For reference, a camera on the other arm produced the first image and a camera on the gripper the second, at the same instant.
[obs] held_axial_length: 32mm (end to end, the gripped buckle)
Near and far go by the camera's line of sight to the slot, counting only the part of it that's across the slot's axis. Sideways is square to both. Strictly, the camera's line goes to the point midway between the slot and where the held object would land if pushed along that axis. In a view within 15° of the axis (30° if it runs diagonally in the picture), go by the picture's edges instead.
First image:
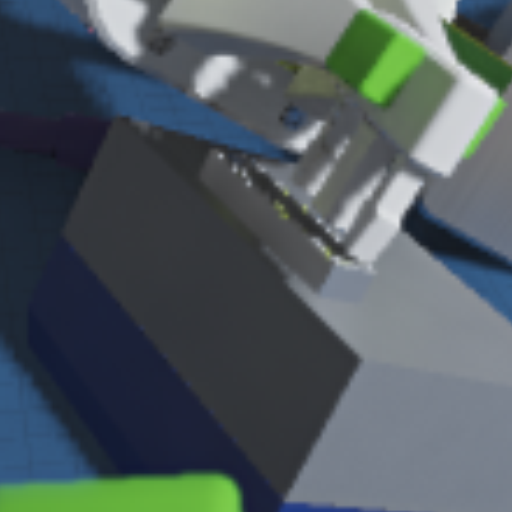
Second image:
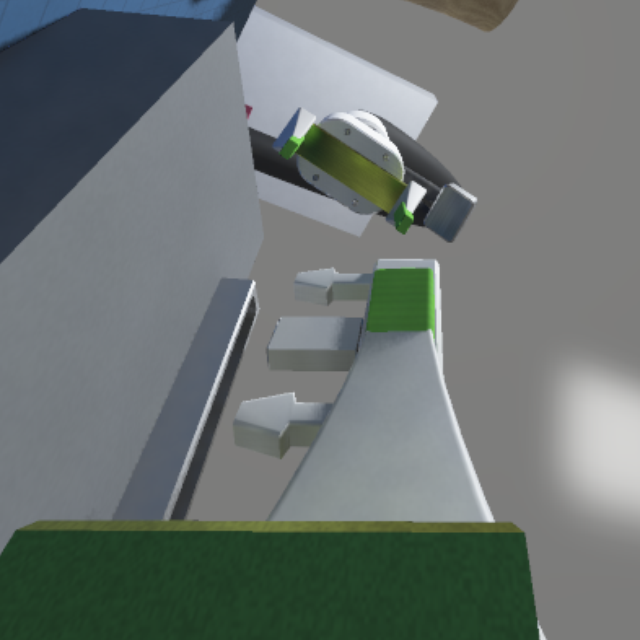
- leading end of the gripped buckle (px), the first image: (328, 218)
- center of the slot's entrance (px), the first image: (291, 206)
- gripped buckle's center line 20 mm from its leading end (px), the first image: (393, 114)
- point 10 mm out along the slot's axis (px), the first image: (316, 156)
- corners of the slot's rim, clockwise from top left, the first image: (223, 152), (250, 160), (365, 265), (337, 258)
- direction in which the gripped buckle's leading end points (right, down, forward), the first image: [-0.51, 0.83, 0.24]
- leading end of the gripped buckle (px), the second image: (273, 342)
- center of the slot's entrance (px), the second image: (210, 425)
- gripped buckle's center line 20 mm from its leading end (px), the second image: (376, 343)
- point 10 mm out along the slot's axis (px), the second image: (275, 429)
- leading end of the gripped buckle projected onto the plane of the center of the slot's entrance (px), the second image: (249, 340)
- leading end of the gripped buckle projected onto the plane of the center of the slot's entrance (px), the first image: (315, 243)
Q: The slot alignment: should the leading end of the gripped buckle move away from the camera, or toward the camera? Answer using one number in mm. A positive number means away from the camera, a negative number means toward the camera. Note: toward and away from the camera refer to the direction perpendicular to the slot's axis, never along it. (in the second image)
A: -9.9
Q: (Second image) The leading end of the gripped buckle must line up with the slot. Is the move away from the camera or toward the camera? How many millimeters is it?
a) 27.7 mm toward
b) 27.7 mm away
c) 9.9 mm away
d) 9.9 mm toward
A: d
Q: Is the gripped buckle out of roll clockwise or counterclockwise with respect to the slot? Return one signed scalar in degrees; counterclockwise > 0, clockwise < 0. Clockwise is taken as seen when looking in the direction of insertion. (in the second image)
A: -18
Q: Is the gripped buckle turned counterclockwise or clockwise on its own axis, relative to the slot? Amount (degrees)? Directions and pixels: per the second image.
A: 18° clockwise
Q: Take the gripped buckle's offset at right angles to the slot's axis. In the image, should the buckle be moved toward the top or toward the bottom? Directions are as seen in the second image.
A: Bottom
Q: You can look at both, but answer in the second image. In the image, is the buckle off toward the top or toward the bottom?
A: Top
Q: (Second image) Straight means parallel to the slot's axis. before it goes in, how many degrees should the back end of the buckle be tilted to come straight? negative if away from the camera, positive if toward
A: -5°
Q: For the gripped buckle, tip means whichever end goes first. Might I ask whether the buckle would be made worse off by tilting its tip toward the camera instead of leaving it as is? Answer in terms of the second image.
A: No
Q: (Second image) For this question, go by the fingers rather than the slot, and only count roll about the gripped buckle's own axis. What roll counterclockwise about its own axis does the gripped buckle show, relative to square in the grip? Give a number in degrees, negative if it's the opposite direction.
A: -13
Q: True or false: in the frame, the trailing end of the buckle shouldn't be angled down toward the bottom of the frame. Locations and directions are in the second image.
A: False
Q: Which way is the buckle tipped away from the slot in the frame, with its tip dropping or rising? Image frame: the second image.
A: dropping
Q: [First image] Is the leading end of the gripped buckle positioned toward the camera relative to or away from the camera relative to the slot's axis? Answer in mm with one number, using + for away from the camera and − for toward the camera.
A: -14.1
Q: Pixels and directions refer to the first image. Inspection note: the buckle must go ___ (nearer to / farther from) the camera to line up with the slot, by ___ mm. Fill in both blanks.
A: Farther from, 14.1 mm
